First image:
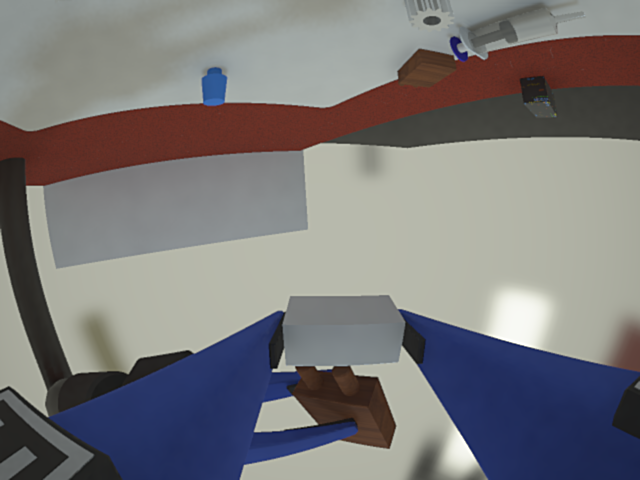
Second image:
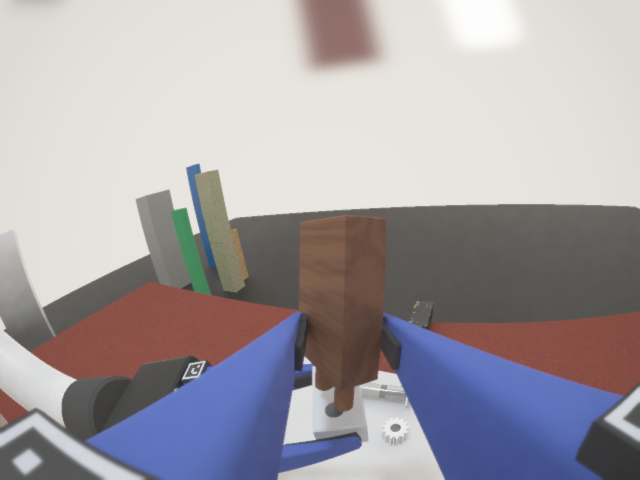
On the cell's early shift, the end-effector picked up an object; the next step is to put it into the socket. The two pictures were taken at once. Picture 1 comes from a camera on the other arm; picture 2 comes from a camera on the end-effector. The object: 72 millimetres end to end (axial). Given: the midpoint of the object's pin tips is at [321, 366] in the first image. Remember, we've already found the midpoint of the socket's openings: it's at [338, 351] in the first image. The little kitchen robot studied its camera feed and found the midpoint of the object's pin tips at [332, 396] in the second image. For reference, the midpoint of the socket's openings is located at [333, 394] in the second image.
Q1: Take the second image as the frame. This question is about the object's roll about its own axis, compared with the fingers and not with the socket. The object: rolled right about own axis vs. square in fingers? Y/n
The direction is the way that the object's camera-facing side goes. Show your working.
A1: Across its tip, its midline runs from [324, 398] to [340, 394]
Square in the fingers, that would run from [324, 396] to [341, 396]
So it's rolled about 26° right
Answer: yes
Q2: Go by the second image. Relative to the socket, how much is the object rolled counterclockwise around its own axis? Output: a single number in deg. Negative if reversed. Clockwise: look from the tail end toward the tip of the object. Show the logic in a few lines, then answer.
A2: Across its tip, its midline runs from [324, 398] to [340, 394]
Matched to the socket, that would run from [324, 396] to [341, 396]
So it's rolled about 26° counterclockwise
Answer: 26
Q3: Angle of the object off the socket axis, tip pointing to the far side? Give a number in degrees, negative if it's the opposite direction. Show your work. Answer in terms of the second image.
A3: If it were straight, the object would be seen about 36° from end-on
It's seen about 56° from end-on
Its tail end leans 56 - 36 = 20° to the far side, so its tip points to the near side
Answer: -20
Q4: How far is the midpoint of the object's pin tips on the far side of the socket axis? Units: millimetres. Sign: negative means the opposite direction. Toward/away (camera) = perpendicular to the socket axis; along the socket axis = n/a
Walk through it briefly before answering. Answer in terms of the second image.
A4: The second image: tip at [332, 396], socket at [333, 394]
The first image: tip at [321, 366], socket at [338, 351]
Let g be the gap along the axis, d the offset away from the second image's camera, and s the offset to the right in the second image
s ≈ -0.3 mm
In the second image it looks -0.7 mm out along the axis: 0.59 g + 0.81 d = -0.7
In the first image it looks 6.4 mm out along the axis: 0.8 g + 0.02 d - 0.59 s = 6.4
Solving: g = 7.9 mm, d = -6.7 mm
Answer: -6.7
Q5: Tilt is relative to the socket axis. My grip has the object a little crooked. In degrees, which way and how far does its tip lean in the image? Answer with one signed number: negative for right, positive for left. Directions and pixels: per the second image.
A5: 13°
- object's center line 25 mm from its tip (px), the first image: [339, 397]
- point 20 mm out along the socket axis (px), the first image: [337, 388]
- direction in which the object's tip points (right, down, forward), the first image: [-0.34, -0.87, -0.36]
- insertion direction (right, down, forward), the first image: [0.00, -0.98, -0.21]
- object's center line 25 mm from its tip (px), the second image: [334, 343]
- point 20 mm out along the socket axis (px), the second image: [326, 367]
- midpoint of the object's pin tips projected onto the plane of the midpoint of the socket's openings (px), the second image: [335, 406]
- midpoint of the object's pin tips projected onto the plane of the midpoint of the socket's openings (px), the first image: [321, 350]
